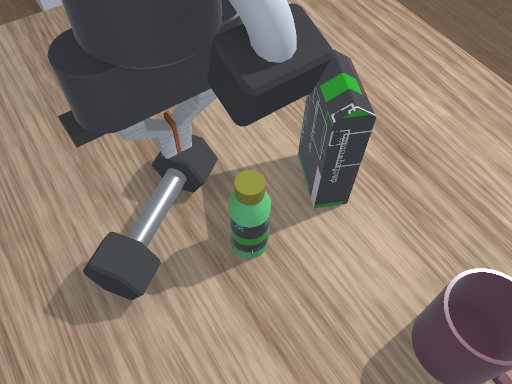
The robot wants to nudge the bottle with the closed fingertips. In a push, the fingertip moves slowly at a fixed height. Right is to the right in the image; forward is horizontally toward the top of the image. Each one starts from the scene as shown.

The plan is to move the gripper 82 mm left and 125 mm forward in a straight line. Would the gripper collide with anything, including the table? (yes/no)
no

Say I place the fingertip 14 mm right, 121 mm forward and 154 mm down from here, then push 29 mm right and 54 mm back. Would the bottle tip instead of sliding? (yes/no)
yes

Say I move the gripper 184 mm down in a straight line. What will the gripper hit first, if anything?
Nothing
